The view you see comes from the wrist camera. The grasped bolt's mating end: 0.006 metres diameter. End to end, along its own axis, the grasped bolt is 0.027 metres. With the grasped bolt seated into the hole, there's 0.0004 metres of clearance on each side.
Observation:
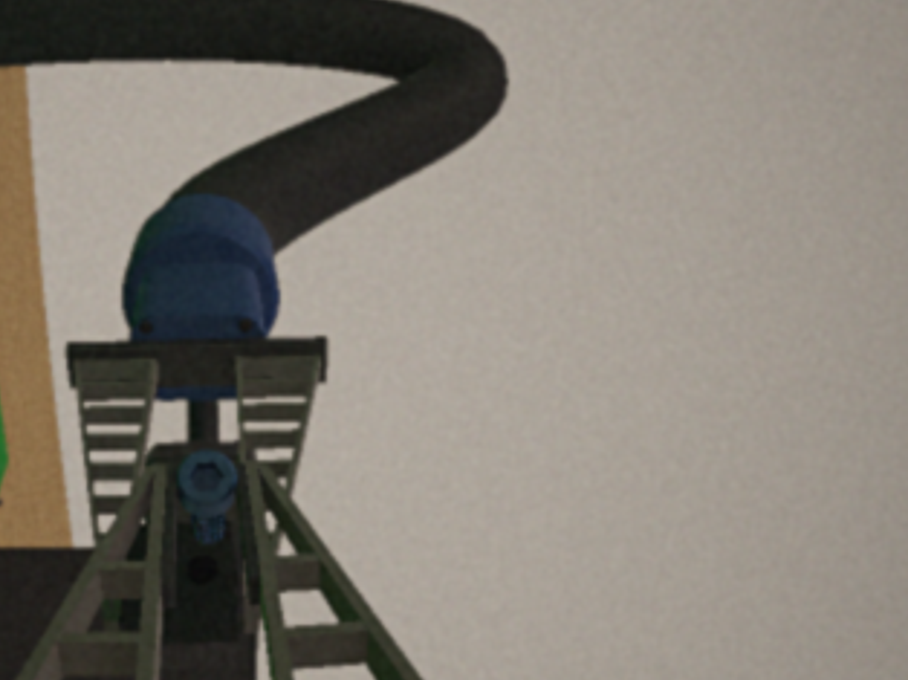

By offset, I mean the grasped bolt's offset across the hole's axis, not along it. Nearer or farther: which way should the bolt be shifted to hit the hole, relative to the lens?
Farther

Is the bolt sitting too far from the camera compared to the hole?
No

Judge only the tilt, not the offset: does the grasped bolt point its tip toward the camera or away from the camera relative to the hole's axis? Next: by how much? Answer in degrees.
Away, 8 degrees

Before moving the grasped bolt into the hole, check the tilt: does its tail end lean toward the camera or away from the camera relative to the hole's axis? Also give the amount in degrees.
Toward, 8 degrees
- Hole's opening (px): (202, 569)
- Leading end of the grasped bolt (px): (208, 529)
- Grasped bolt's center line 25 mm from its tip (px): (206, 481)
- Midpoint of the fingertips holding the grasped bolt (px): (206, 474)
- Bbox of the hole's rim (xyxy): [186, 555, 218, 584]
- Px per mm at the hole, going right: 4.8
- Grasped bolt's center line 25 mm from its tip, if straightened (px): (206, 460)
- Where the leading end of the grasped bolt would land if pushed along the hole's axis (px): (210, 578)
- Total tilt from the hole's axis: 8 degrees
